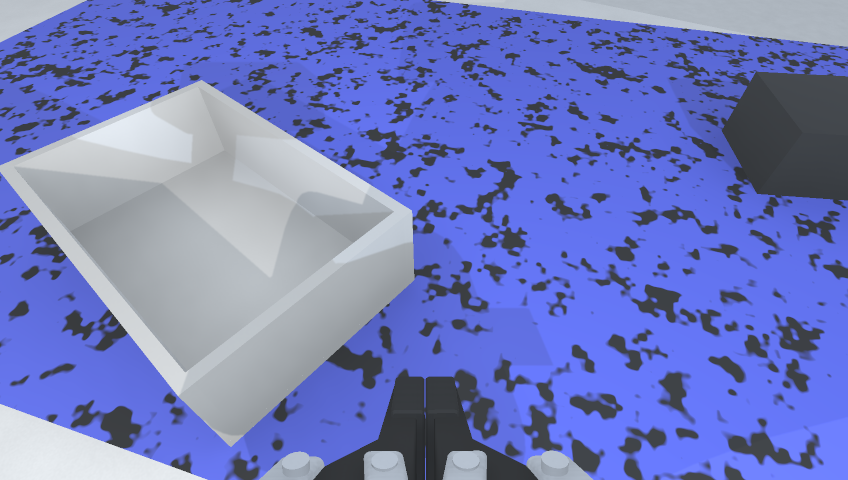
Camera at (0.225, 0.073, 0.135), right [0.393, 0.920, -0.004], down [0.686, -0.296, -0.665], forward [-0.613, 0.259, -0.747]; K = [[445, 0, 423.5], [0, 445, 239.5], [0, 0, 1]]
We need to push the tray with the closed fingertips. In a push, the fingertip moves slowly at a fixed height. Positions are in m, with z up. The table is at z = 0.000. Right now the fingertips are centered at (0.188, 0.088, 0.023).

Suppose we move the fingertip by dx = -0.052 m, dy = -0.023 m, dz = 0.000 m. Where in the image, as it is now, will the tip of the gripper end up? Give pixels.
(287, 292)

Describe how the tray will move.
It slides along with almost no turn.
